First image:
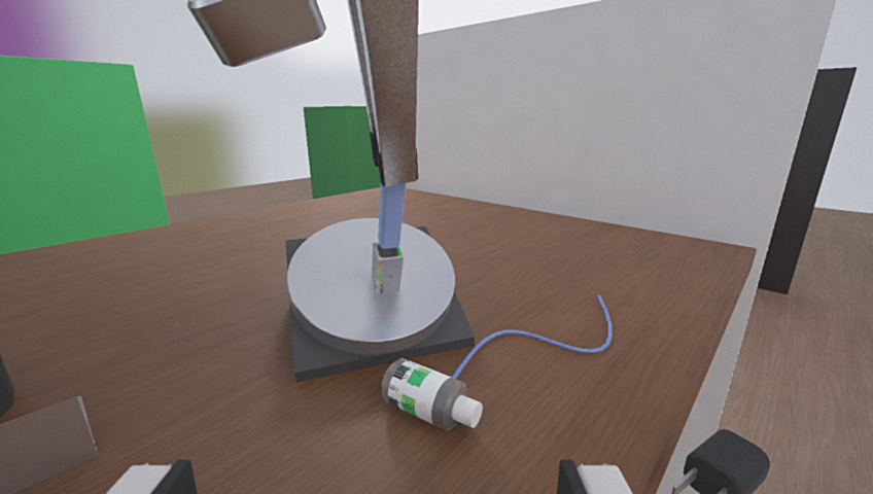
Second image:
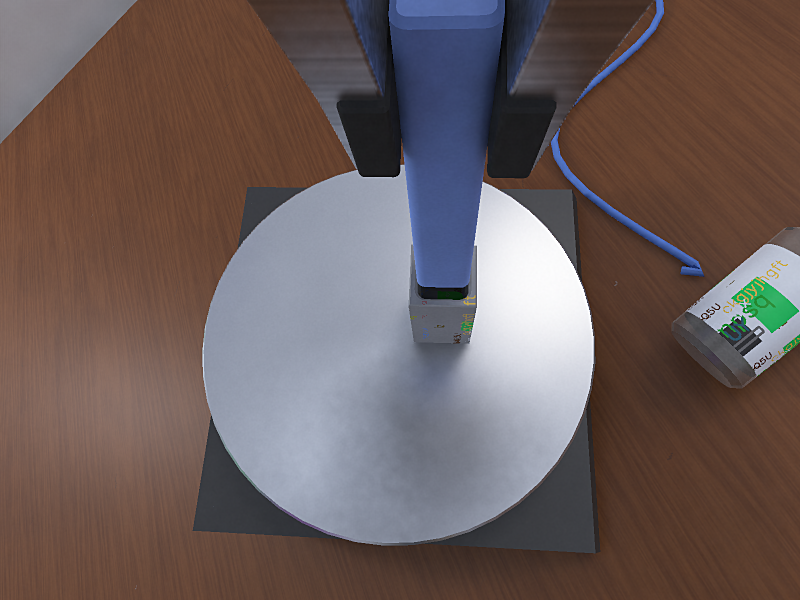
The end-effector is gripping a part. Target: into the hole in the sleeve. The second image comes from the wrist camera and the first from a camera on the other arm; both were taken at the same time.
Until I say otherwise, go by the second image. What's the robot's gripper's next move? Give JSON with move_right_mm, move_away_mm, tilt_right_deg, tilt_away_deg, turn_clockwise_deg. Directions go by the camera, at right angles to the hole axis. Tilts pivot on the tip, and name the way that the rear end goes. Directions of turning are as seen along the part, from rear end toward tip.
{"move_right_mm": 0.0, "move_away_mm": 0.1, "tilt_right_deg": 0, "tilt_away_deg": 0, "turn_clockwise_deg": 0}
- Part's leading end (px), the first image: [388, 242]
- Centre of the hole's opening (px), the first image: [388, 249]
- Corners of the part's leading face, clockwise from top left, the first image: [378, 237], [394, 236], [398, 247], [382, 248]
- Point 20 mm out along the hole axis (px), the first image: [389, 228]
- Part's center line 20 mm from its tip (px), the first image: [390, 220]
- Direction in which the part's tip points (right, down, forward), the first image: [-0.14, 0.72, 0.67]
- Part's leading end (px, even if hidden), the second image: [443, 264]
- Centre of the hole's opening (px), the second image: [443, 274]
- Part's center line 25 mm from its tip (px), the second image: [443, 219]
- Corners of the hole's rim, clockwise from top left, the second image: [418, 251], [469, 251], [468, 299], [416, 298]
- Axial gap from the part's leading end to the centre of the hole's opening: 7 mm
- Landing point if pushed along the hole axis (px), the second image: [443, 274]
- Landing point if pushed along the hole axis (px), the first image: [388, 249]
